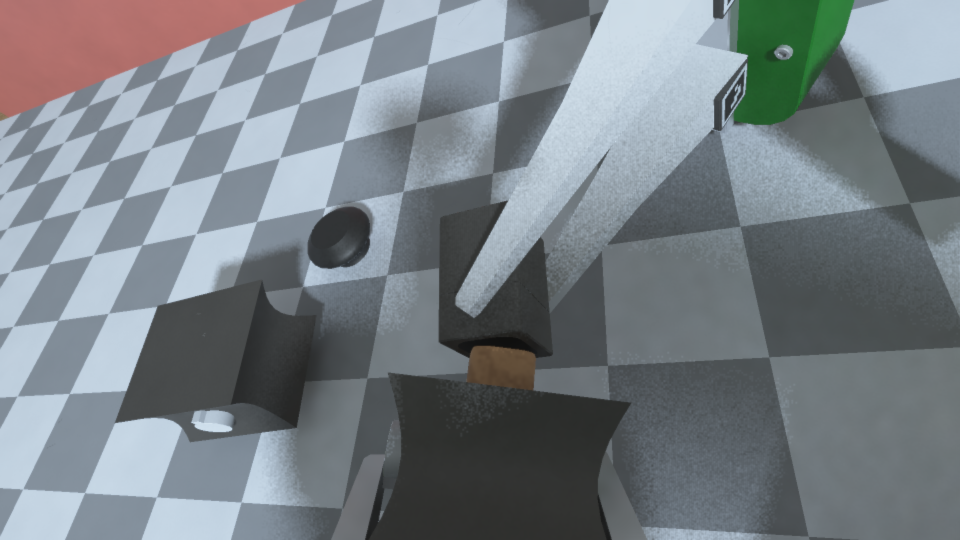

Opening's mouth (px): (498, 349)
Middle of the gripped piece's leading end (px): (501, 356)
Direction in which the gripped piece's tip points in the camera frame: [0.11, -0.93, 0.35]
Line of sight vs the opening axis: 75 degrees
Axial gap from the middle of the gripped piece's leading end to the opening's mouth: 3 mm
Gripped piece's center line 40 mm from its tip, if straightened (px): (507, 521)
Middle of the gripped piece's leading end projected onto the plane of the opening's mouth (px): (500, 346)
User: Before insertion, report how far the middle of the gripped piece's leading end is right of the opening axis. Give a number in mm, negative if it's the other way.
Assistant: 1
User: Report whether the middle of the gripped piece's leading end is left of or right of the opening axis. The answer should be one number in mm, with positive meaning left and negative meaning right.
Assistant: -1
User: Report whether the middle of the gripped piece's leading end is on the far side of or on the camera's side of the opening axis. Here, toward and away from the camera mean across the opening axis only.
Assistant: Camera's side
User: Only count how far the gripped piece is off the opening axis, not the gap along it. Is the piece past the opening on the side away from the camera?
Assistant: No
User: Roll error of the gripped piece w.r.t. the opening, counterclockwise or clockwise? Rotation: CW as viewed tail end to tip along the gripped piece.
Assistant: Clockwise
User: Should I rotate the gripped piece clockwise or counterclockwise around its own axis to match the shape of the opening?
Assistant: Counterclockwise
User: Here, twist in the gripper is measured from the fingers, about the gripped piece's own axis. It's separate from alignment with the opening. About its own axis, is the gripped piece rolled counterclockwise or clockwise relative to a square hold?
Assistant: Clockwise
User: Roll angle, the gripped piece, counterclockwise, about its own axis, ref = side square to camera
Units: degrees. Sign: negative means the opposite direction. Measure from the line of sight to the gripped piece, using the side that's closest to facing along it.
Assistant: -5
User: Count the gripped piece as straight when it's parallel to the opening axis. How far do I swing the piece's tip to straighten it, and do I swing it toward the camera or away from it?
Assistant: 3°, away from the camera
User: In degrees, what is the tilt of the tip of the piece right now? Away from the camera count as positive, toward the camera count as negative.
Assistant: -3°
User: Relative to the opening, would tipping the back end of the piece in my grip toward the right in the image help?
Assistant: Yes
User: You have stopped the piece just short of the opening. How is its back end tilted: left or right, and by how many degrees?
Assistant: Left, 8°
